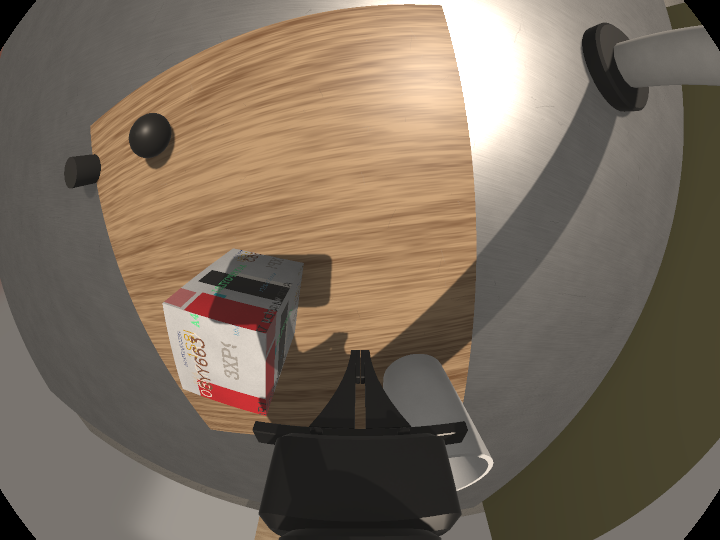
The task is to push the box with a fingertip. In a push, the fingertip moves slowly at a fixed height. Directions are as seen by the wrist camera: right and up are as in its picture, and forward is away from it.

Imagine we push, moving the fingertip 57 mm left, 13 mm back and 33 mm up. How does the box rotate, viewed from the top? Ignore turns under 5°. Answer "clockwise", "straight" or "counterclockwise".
counterclockwise

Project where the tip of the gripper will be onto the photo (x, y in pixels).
(255, 299)
